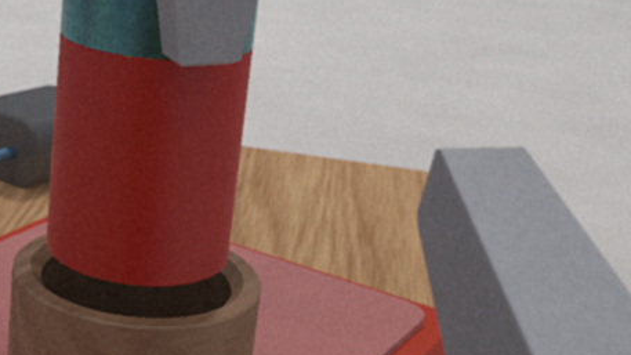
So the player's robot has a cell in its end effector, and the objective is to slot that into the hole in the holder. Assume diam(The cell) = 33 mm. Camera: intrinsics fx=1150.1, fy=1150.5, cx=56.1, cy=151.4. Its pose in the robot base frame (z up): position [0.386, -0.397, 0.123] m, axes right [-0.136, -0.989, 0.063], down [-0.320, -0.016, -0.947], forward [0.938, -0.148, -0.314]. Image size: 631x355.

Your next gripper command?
It's lined up and straight, so push it straight in.

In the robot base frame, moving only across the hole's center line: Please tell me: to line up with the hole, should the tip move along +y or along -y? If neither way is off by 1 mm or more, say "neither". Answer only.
neither

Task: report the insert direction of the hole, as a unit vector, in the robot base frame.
[0.00, 0.00, -1.00]

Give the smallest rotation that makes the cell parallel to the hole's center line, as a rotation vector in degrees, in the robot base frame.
[0, 0, 0]
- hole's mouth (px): (136,269)
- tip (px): (136,248)
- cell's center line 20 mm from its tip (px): (146,144)

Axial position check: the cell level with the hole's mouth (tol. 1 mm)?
no
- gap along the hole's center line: 4.2 mm
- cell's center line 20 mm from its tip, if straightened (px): (146,144)
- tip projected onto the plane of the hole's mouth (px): (134,270)
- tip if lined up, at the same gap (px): (138,248)
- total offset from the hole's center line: 0.4 mm
